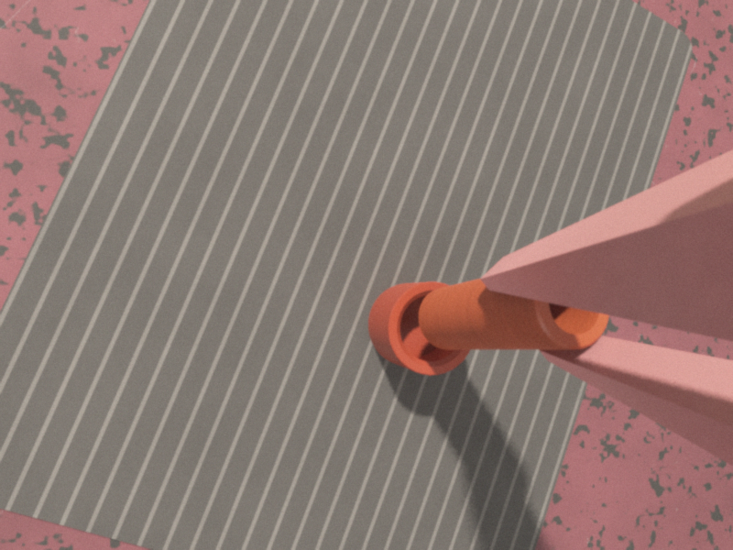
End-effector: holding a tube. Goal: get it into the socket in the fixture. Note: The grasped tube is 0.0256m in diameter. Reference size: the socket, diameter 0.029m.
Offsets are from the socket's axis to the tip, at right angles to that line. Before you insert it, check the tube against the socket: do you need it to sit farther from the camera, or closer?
Closer
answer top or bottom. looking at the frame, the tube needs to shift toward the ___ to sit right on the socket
bottom
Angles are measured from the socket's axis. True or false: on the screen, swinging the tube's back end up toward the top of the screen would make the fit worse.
True
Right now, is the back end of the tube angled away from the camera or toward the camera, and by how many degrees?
Away from the camera, 3 degrees
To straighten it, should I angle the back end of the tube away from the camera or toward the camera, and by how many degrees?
Toward the camera, 3 degrees
